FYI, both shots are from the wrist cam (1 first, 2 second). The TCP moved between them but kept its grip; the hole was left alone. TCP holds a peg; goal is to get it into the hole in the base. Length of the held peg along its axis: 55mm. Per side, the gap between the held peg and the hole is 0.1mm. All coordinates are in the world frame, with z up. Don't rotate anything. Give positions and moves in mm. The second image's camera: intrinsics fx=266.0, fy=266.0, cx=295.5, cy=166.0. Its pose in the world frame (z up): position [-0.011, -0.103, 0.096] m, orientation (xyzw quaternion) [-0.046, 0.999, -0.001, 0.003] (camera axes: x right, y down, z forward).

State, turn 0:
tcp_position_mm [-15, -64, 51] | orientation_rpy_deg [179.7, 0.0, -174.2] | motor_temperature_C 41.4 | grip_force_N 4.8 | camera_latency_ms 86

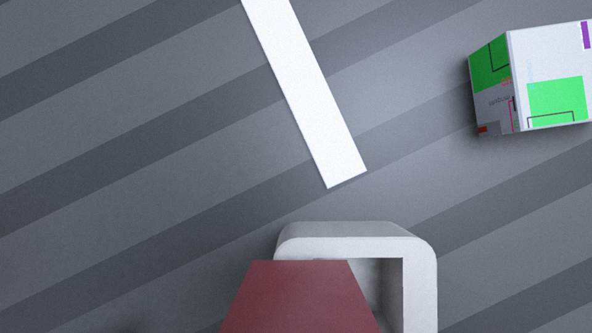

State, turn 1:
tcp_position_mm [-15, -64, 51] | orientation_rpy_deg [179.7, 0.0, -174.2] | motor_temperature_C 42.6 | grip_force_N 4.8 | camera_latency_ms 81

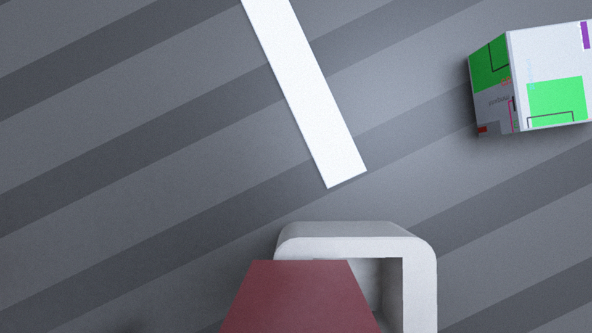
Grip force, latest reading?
4.8 N

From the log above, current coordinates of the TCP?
[-15, -64, 51]

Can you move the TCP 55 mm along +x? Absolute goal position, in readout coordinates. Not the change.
[40, -64, 51]
